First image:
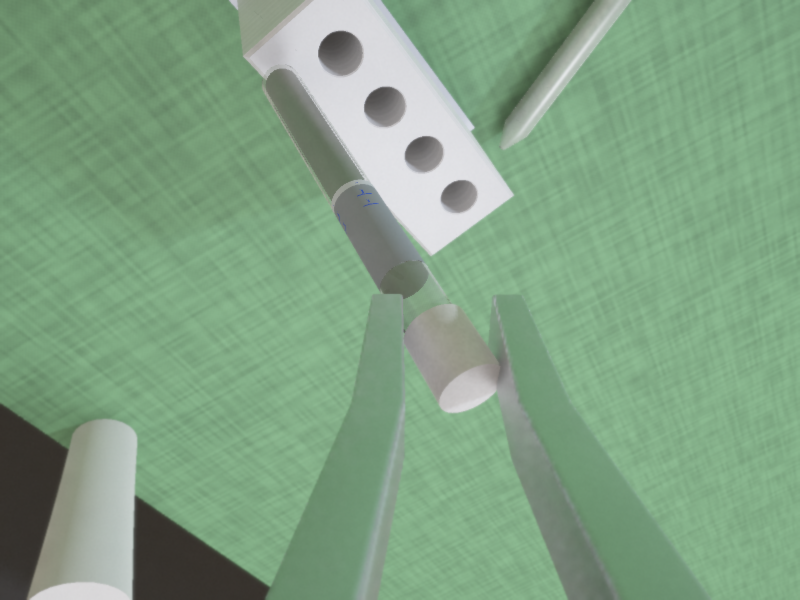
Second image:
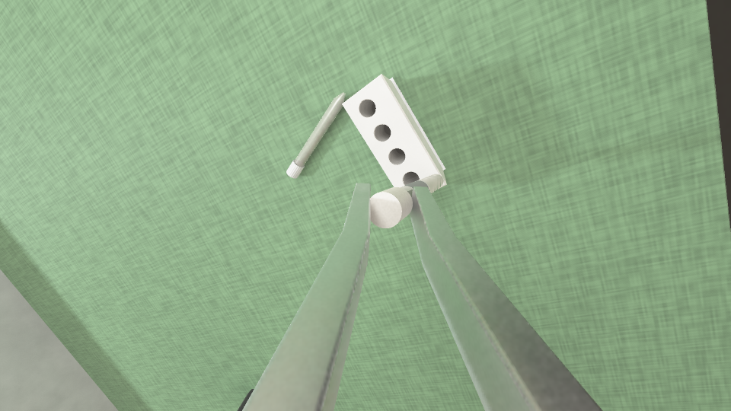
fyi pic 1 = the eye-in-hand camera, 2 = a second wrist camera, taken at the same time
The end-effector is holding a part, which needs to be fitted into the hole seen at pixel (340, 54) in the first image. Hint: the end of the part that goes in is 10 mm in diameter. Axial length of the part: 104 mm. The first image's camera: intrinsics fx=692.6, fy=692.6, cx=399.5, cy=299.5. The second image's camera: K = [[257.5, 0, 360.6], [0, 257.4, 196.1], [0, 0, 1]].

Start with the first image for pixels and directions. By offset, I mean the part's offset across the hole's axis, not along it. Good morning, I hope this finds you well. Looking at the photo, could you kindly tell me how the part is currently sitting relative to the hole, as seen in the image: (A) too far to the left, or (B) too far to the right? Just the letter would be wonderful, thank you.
A
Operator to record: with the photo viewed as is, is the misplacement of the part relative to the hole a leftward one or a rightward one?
Leftward
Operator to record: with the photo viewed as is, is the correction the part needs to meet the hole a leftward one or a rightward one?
Rightward
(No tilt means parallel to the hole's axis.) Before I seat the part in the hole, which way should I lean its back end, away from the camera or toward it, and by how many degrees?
Toward the camera, by 11 degrees.
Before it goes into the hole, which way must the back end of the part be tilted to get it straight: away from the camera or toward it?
The back end must be tilted 11° toward the camera.
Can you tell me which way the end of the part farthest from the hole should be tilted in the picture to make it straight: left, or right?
Left
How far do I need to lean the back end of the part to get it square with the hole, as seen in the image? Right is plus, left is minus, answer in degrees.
-10°
